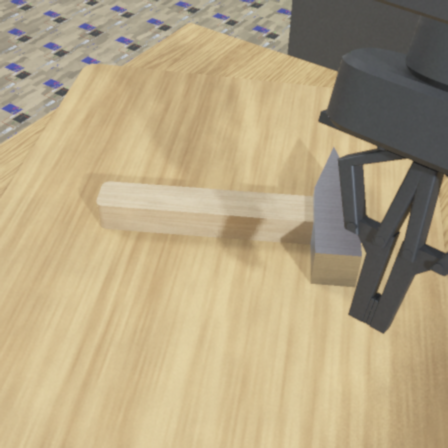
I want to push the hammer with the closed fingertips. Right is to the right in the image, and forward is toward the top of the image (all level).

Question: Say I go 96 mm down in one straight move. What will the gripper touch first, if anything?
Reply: The table
